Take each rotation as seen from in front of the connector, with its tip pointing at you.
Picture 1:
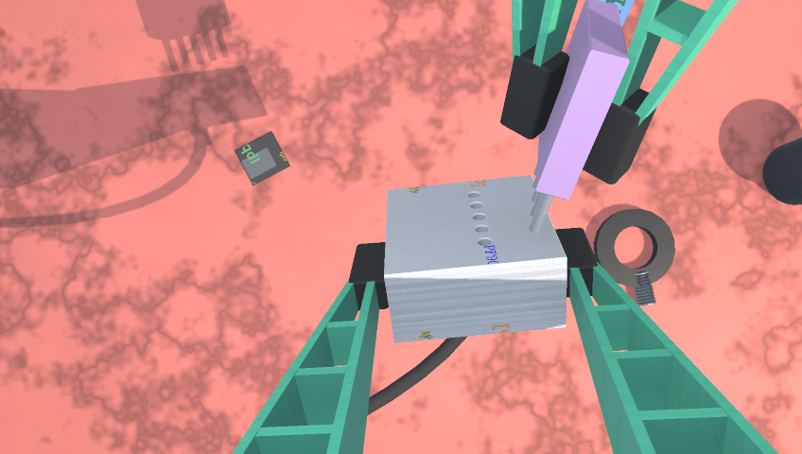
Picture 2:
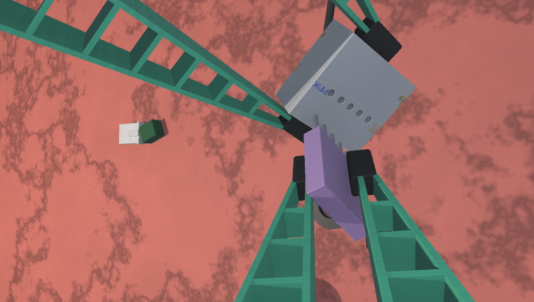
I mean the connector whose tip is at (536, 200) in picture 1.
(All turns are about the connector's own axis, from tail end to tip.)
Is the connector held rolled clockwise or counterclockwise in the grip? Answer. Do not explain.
clockwise

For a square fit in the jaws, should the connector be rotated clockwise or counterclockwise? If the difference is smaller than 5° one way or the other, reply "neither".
counterclockwise
